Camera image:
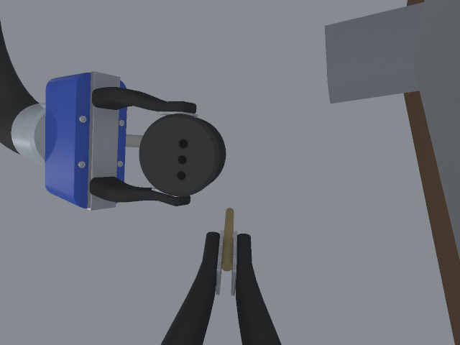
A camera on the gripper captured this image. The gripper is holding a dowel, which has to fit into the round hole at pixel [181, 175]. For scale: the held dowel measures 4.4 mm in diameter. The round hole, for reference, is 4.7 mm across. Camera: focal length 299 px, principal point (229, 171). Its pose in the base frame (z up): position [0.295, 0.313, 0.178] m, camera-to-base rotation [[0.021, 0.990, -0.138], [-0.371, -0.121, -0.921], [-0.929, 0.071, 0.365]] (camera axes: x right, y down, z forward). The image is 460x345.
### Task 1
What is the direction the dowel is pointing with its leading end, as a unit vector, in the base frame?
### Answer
[-0.44, -0.85, 0.30]

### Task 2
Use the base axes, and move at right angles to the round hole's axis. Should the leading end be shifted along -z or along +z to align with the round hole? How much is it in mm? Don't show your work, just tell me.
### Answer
+z, 23.7 mm

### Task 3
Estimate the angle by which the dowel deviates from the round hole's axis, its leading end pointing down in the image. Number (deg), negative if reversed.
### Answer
-12

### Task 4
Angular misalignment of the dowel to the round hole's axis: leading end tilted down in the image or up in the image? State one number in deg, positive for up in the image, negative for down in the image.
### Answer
12

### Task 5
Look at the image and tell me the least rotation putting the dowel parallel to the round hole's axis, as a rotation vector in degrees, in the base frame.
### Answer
[5, 2, 13]

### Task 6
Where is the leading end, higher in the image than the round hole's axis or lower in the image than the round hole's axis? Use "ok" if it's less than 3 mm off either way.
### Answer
lower

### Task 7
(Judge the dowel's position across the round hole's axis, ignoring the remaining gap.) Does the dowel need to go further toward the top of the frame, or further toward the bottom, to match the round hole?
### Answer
Further toward the top

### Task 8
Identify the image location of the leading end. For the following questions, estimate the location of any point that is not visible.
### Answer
(229, 211)

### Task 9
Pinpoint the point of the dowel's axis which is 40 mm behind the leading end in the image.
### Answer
(227, 254)

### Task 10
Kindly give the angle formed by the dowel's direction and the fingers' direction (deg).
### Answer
8°

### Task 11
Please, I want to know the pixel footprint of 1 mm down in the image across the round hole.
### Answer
1.8

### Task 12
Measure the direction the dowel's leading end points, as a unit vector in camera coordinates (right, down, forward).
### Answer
[0.03, -0.31, 0.95]

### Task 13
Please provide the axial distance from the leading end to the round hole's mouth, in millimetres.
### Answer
0.7 mm

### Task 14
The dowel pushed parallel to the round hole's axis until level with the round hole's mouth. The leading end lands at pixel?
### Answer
(230, 211)
